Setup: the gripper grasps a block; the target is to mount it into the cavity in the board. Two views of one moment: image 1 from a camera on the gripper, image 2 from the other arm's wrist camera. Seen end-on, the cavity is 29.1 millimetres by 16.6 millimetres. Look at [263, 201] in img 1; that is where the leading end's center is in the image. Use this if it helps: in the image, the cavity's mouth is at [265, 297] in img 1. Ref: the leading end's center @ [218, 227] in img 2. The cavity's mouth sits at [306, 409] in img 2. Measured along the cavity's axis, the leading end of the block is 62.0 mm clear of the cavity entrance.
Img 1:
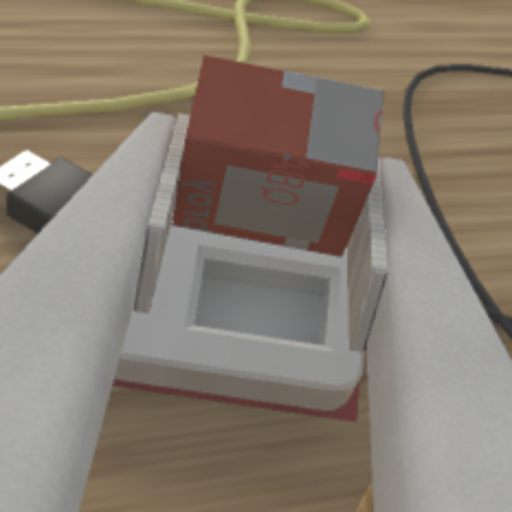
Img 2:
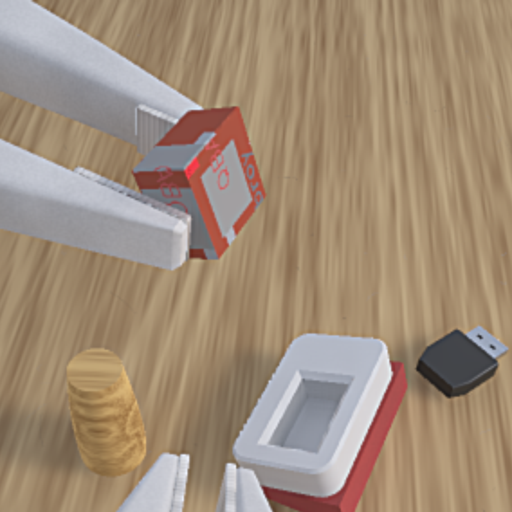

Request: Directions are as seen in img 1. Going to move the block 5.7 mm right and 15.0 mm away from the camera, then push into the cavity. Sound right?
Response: Yes. It's already straight, so go ahead.
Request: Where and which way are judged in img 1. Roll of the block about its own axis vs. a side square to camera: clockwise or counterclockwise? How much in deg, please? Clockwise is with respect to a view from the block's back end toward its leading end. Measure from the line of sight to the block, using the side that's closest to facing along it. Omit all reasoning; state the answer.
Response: counterclockwise, 6°
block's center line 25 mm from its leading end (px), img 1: [287, 116]
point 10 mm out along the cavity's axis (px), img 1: [272, 276]
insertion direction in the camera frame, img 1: [-0.18, 0.59, 0.79]
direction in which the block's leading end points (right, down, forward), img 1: [-0.18, 0.59, 0.79]
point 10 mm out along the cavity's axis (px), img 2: [299, 387]
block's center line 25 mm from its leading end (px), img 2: [187, 141]
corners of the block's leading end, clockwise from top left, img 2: [218, 197], [266, 196], [219, 260], [169, 258]
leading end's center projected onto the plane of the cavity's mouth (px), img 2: [277, 386]
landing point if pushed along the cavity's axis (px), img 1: [221, 350]
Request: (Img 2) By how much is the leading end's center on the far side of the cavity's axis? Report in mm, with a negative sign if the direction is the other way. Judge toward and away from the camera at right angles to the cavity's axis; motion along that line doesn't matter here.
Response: 14.7
